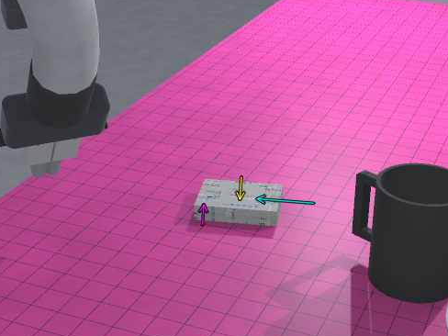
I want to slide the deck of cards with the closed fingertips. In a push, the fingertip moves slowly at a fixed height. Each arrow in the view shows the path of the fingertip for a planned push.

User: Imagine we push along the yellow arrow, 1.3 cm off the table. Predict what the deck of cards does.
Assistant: It slides along with almost no turn.

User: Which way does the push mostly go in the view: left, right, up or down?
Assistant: down
